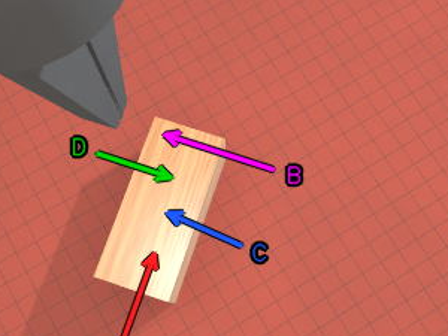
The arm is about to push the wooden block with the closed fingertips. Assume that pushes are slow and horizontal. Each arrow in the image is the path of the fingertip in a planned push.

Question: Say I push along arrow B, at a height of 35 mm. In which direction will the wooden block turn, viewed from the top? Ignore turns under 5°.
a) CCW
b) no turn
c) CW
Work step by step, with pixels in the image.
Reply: The push goes from (272, 169) to (165, 134).
In the image, it goes mostly left.
The center of mass is at (165, 212). Projected to the push's height, it's at (162, 207).
The push's line passes above the center of mass.
Pushing left, above the center of mass, turns it counterclockwise.
Answer: a
